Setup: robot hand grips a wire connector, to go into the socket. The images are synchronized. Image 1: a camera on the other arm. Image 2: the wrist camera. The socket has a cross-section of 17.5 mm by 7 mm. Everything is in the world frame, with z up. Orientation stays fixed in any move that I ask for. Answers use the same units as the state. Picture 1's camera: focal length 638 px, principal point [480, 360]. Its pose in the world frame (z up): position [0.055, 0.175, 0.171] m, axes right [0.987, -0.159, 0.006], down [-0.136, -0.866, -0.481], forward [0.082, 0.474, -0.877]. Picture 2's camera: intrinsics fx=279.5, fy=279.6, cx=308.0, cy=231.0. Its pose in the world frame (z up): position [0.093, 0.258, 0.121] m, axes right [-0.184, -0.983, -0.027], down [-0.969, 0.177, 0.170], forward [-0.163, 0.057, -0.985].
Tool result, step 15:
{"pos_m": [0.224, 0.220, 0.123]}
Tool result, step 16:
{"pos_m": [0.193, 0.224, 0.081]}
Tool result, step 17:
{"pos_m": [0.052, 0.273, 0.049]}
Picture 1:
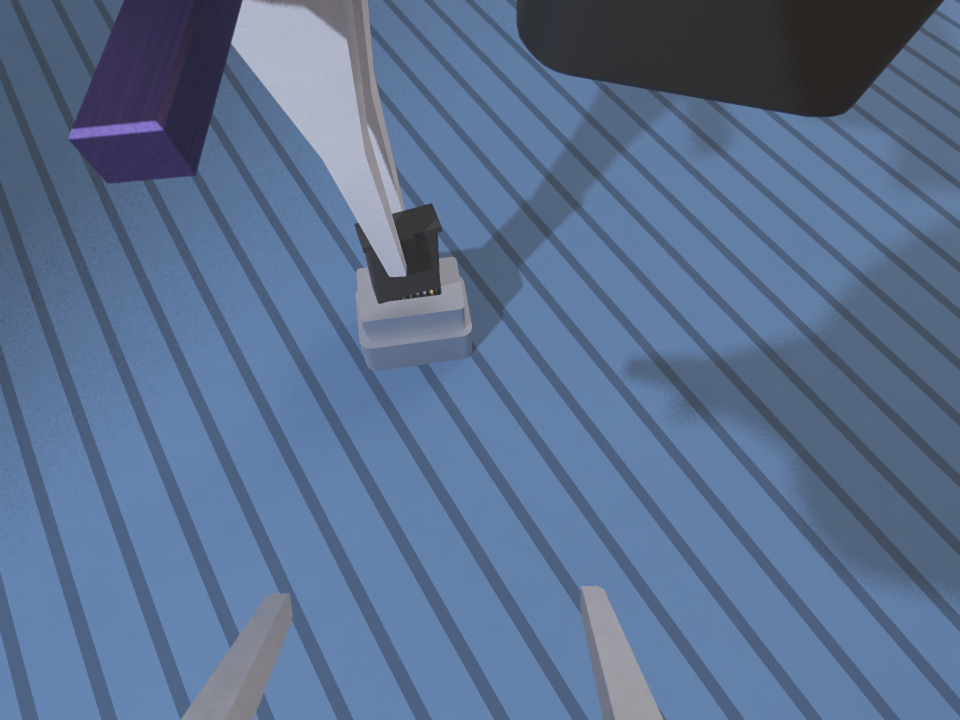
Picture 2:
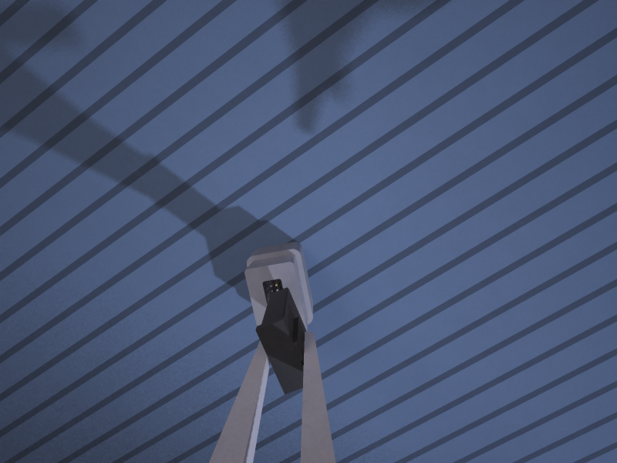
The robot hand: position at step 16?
[0.193, 0.224, 0.081]

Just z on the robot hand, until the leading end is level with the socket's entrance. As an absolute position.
[0.052, 0.273, 0.040]

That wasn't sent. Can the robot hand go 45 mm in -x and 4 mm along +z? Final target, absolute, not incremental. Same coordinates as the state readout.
[0.007, 0.273, 0.053]
